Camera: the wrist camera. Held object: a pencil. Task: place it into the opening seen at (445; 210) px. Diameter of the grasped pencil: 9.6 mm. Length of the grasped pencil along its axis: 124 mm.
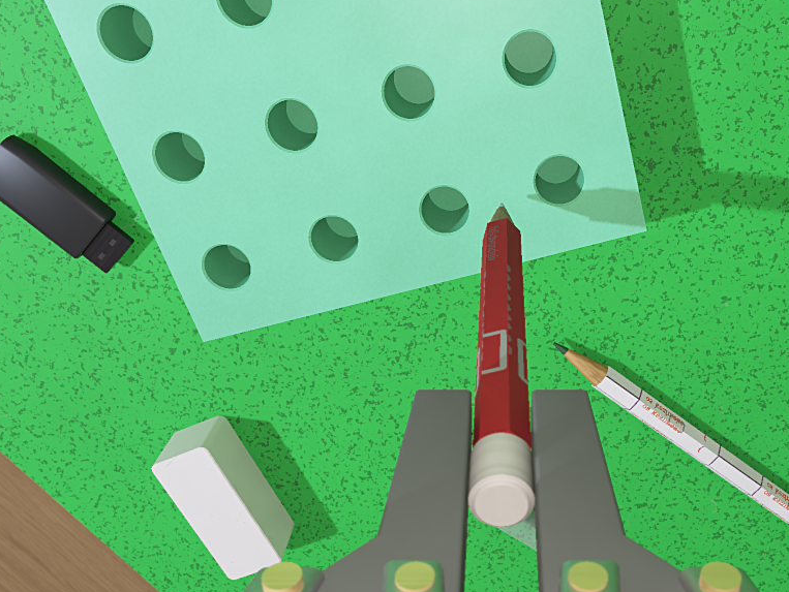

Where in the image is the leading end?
(501, 204)

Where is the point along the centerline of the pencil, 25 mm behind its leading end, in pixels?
(501, 240)

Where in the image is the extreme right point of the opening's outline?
(468, 214)

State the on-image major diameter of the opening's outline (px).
48

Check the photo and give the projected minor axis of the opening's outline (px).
46

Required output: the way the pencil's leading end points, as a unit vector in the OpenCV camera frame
[0.00, -0.51, 0.86]

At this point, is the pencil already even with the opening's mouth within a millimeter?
no

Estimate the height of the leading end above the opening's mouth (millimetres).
8.6

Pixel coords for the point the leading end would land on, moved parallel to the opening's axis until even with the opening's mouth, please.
(501, 195)

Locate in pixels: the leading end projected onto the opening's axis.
(442, 220)

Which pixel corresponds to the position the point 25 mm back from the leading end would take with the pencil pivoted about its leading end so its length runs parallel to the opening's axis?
(500, 234)

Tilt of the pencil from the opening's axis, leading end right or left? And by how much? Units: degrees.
1.2° left

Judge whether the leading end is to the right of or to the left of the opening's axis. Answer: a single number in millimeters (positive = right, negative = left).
+14.7

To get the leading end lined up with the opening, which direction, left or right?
left

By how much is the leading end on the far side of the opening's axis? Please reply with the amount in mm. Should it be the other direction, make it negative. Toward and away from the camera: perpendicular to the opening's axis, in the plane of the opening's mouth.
-6.6

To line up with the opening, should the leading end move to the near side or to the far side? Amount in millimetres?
6.6 mm to the far side

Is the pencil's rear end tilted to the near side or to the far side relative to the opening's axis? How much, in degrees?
3.6° to the far side
